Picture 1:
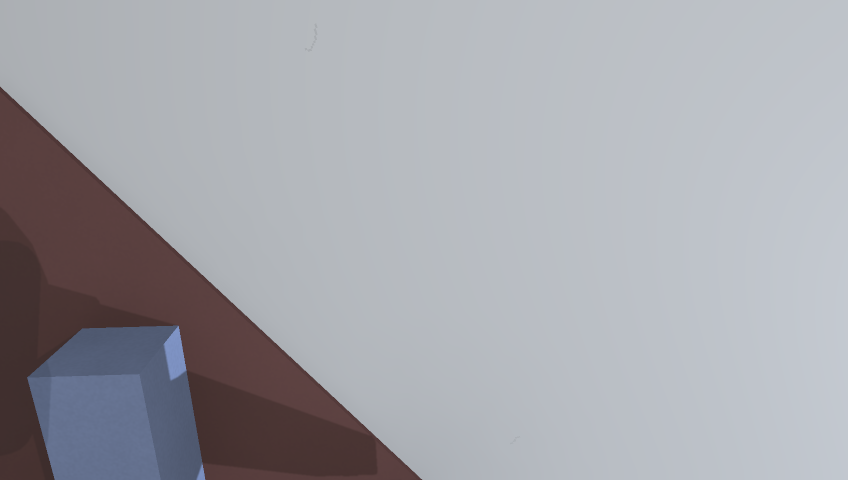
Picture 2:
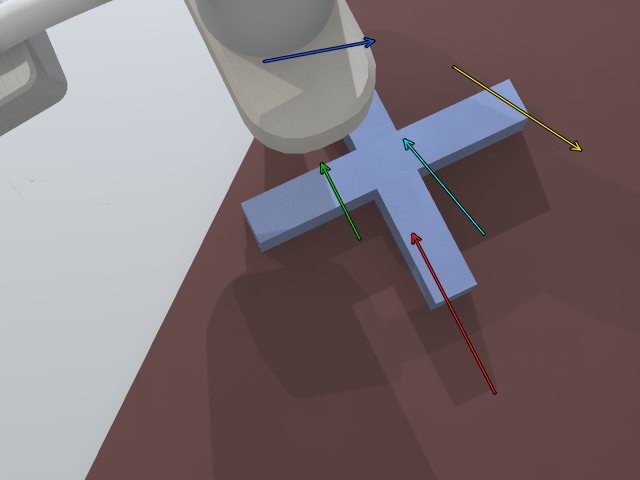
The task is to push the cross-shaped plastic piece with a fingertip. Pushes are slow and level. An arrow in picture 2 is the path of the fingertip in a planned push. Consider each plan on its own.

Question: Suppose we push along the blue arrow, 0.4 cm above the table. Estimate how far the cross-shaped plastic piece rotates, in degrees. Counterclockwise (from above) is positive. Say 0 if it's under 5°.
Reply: -27

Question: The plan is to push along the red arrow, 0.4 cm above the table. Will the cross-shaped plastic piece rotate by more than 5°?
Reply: No.
